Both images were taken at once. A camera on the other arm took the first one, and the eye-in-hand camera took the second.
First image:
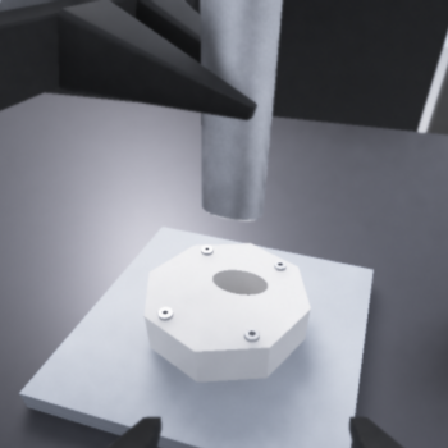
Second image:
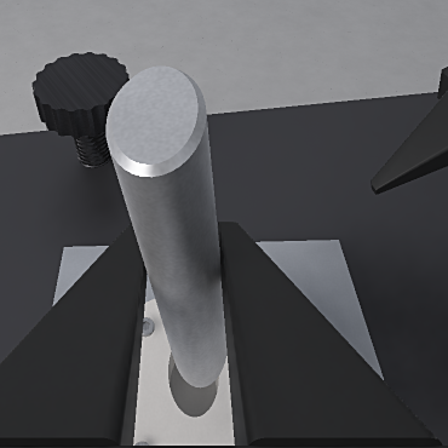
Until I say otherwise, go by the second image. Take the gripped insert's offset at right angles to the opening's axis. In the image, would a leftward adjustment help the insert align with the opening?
Yes
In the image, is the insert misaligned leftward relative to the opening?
No
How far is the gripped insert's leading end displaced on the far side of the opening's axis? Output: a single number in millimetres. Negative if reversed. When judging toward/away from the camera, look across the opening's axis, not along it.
-4
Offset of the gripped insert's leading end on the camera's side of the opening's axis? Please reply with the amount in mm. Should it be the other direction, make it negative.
4
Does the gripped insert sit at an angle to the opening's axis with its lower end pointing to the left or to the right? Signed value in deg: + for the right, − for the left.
5.9
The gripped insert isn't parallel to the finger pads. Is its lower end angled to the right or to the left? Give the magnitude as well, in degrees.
5.9° right
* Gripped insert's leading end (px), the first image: (232, 212)
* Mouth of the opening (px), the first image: (240, 282)
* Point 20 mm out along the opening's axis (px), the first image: (241, 245)
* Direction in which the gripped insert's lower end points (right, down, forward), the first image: [-0.07, 0.79, 0.61]
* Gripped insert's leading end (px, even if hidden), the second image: (199, 338)
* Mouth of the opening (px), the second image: (193, 371)
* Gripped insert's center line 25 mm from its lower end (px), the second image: (191, 296)
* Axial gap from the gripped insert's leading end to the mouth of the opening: 35 mm
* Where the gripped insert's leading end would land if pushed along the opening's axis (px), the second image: (197, 383)
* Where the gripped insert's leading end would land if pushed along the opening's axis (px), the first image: (231, 281)
